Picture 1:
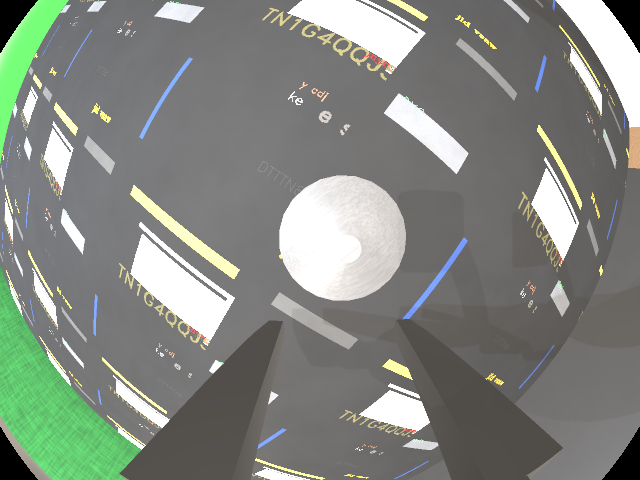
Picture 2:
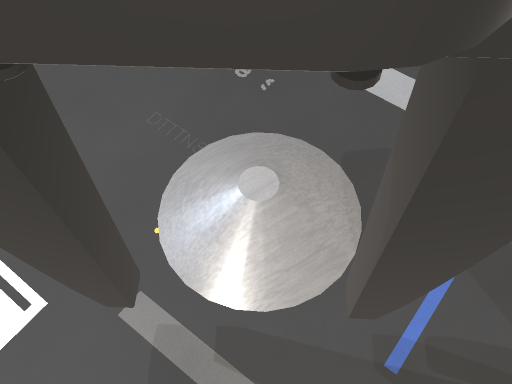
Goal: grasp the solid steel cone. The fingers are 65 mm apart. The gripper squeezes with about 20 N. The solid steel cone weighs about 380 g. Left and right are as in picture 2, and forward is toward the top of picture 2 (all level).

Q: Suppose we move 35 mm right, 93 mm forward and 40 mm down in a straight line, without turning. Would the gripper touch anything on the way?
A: Yes
